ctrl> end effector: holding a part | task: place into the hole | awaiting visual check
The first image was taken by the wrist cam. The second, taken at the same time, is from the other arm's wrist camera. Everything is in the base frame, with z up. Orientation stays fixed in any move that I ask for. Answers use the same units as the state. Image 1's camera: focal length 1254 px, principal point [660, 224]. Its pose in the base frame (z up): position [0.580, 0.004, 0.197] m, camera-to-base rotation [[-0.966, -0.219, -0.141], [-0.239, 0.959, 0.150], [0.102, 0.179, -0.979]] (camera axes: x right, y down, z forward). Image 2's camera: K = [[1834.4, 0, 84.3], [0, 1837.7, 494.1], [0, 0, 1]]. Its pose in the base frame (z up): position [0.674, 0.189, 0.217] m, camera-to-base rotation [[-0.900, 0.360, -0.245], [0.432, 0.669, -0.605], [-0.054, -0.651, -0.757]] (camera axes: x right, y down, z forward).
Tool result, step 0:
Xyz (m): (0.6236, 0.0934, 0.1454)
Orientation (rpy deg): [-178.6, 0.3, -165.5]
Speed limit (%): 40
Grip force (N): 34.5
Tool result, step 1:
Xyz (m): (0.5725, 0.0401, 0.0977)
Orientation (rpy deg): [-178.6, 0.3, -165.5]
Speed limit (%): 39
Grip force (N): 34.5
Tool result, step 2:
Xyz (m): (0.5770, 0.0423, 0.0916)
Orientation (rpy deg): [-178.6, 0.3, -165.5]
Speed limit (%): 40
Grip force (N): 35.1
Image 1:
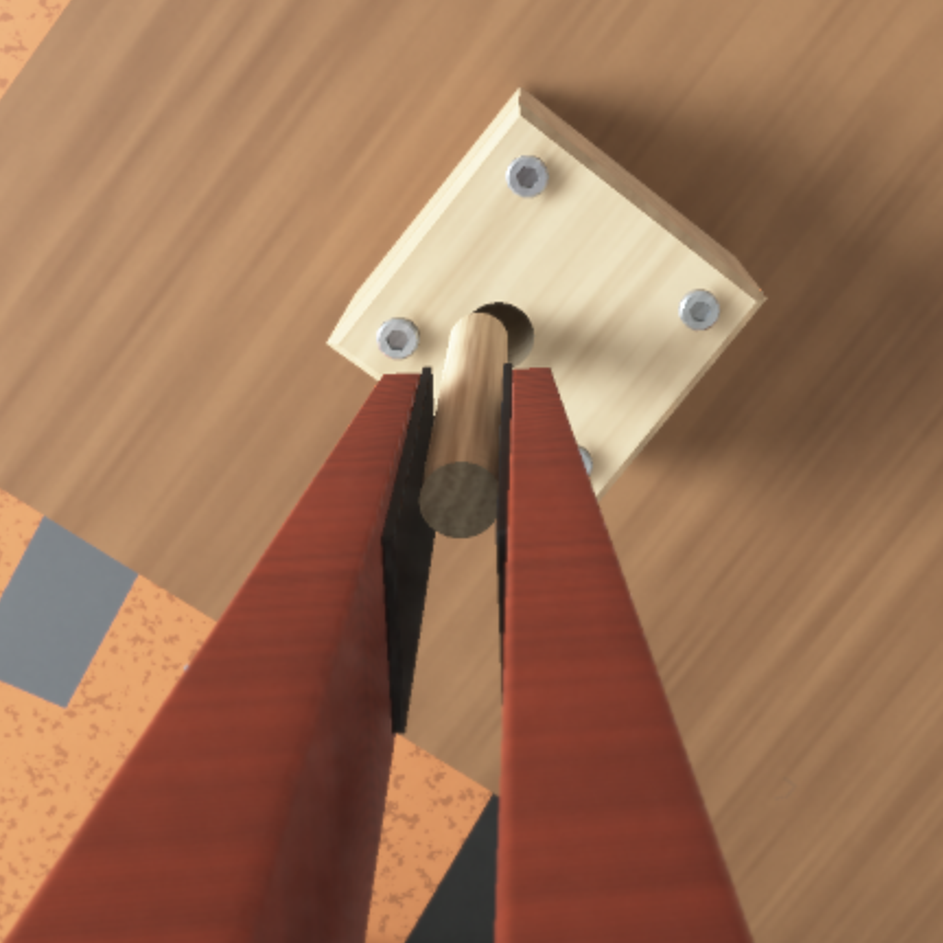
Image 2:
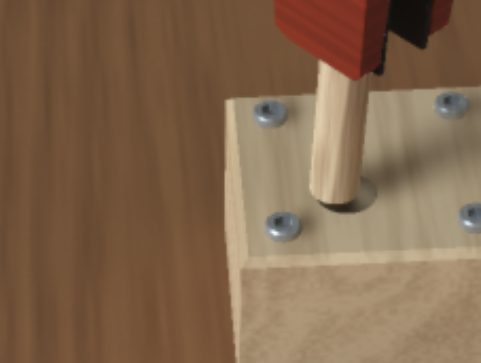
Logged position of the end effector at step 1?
(0.5725, 0.0401, 0.0977)
